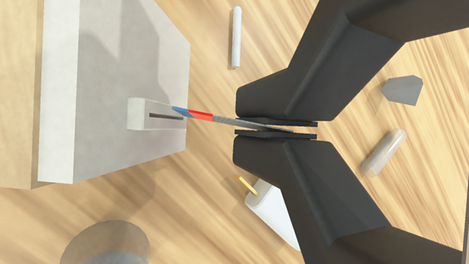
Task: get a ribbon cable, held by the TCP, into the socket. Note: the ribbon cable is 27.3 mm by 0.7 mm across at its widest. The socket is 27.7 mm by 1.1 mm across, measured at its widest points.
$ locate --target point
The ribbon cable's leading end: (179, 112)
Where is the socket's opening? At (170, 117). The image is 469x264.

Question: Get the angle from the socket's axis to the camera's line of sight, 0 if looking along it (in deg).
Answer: 69 degrees
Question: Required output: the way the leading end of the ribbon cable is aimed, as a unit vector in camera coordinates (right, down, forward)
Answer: [-0.98, -0.19, -0.09]
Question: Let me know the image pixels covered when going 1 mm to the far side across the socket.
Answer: 1.2
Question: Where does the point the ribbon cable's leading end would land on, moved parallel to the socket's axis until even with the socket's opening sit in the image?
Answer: (168, 111)
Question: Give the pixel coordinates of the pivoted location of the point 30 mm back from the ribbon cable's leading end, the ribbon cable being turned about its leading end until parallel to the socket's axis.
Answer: (281, 117)
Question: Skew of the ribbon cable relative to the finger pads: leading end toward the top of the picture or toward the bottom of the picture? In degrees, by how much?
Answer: Up, 8 degrees
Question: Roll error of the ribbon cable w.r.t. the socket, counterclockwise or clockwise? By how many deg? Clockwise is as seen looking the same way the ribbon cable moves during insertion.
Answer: Clockwise, 3 degrees
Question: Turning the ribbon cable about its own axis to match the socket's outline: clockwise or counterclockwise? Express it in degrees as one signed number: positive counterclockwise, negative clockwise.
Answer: 3
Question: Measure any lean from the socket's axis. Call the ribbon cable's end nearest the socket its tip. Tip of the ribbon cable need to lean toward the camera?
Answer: No
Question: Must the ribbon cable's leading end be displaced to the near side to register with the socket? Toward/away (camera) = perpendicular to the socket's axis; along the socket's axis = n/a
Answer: No
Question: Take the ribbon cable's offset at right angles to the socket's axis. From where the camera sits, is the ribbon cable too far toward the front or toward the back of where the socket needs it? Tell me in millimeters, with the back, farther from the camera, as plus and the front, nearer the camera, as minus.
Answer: -2 mm
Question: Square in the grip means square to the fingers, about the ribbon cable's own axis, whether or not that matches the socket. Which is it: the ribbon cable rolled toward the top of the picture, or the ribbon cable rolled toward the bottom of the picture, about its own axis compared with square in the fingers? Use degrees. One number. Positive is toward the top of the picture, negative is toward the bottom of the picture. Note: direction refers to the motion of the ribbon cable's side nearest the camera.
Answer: 2
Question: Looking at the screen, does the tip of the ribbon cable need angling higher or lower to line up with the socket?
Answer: Lower
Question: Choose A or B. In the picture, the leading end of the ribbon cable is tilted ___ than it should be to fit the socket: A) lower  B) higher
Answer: B
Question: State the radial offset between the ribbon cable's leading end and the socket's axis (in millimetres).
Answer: 2 mm
